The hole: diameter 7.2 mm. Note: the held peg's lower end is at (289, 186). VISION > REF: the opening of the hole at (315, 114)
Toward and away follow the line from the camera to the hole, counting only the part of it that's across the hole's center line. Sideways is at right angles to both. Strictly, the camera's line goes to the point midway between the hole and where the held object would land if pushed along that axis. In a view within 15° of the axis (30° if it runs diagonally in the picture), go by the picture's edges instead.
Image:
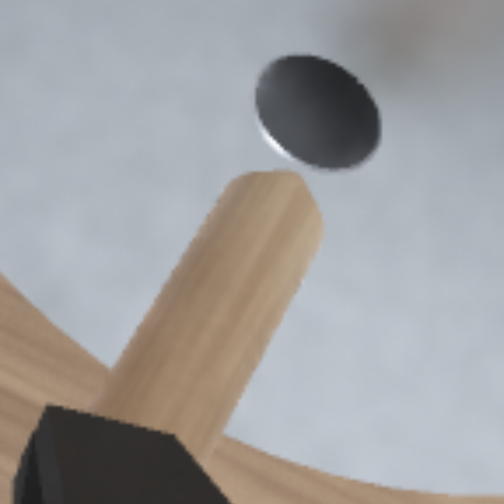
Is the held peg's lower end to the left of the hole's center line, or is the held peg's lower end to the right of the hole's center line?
right
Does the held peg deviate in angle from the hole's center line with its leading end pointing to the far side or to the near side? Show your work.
Leading end at (289, 186)
20 mm back along its center line: (159, 413)
If it were straight, that would be at (118, 433)
The difference has a component of 36.7 px to the near side
At about 14.85 px/mm, that's 36.7 / 14.85 = 2.5 mm
Its tail end leans asin(2.5 / 20) = 7° that way, so its leading end points to the far side
Final answer: far side
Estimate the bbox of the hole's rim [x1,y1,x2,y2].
[254, 57, 378, 170]
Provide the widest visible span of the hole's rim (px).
135 px
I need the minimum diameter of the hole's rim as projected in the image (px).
101 px
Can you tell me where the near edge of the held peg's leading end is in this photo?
(298, 173)
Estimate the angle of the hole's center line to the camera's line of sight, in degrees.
40°
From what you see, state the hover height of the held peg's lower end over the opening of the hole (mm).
5.3 mm
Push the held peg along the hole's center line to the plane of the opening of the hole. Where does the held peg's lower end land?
(327, 132)
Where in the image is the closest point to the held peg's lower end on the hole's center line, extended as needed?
(277, 168)
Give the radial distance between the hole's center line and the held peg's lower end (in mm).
1.2 mm
